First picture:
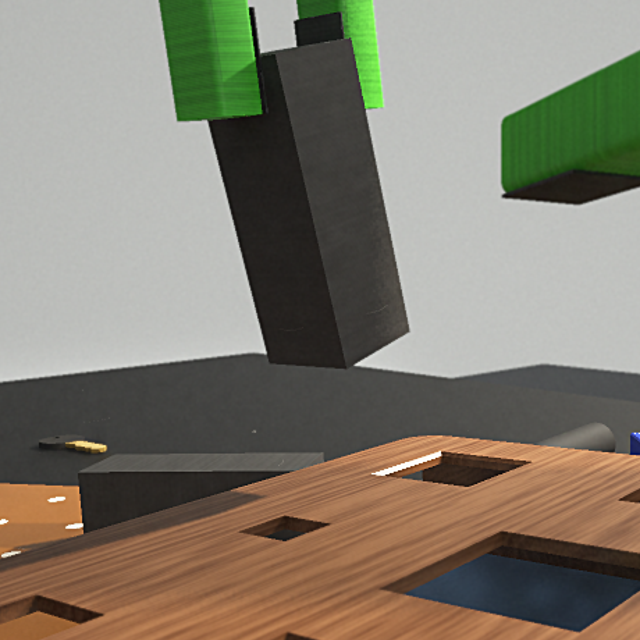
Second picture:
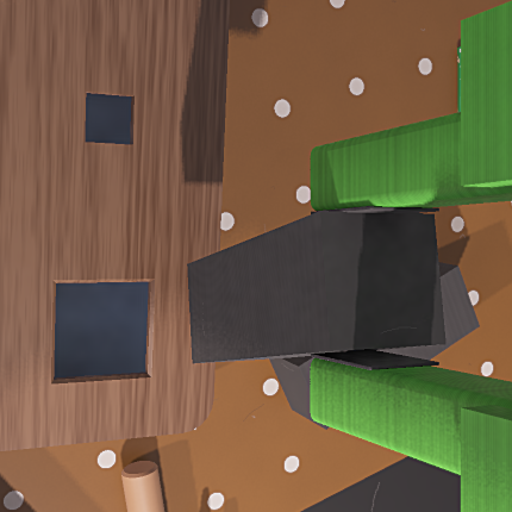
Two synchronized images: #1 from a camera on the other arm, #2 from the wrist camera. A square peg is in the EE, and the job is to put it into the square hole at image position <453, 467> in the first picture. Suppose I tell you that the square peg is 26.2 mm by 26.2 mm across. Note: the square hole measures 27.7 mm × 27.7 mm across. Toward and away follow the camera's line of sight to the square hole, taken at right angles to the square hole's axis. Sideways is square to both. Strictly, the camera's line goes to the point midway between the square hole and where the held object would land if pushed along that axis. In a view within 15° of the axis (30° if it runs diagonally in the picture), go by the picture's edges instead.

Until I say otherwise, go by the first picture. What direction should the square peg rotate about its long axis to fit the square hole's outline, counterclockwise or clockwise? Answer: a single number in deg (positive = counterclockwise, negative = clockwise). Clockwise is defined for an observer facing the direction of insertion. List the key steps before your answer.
Across its tip, its midline runs from (303, 345) to (379, 349)
Matched to the square hole, that would run from (303, 345) to (379, 349)
So it's rolled about 0°
Answer: 0

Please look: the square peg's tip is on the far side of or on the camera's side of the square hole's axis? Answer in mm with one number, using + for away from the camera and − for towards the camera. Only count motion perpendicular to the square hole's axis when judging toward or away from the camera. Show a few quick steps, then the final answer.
The first picture: tip at (340, 347), square hole at (453, 467)
The second picture: tip at (235, 311), square hole at (104, 330)
Let g be the gap along the axis, d the offset away from the first picture's camera, and s the offset to the right in the first picture
s ≈ -27.5 mm
In the first picture it looks 32.1 mm out along the axis: 0.97 g + 0.23 d + 0.01 s = 32.1
In the second picture it looks 25.5 mm out along the axis: 0.32 g + 0.92 d - 0.24 s = 25.5
Solving: g = 31.1 mm, d = 9.7 mm
Answer: 9.7

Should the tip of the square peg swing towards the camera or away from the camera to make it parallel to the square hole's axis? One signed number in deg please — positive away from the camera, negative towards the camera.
-12

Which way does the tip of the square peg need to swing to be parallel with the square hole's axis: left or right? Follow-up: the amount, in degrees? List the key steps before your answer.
Tip at (340, 347)
50 mm back along its center line: (296, 153)
If it were straight, that would be at (329, 149)
The difference has a component of 30.7 px left
At about 4.09 px/mm, that's 30.7 / 4.09 = 7.5 mm
Its tail end leans asin(7.5 / 50) = 9° that way, so its tip points right
Answer: 9 deg left
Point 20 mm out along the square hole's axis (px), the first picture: (450, 390)
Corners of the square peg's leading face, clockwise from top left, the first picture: (269, 363), (334, 328), (410, 331), (346, 369)
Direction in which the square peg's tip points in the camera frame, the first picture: [0.17, 0.92, 0.35]
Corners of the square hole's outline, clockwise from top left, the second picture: (56, 283), (151, 282), (148, 374), (54, 380)
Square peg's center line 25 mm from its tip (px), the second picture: (275, 303)
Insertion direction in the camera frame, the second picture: [-0.44, -0.11, 0.89]
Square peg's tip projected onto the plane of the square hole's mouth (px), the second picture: (194, 294)
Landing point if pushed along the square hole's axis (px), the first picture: (346, 465)
